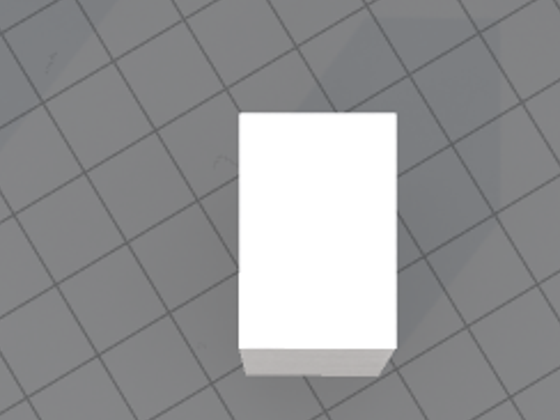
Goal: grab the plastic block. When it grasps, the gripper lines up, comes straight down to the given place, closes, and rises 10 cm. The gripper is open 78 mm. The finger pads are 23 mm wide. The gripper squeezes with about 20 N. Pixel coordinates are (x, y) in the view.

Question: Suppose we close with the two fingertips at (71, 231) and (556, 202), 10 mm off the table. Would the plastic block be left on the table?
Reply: No
